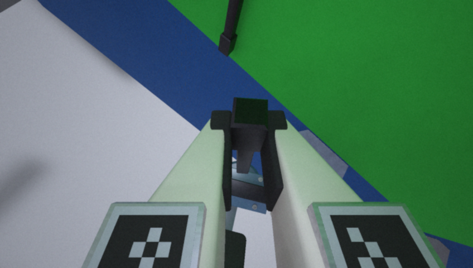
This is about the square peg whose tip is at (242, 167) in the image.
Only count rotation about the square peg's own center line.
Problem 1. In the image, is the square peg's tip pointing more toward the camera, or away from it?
away
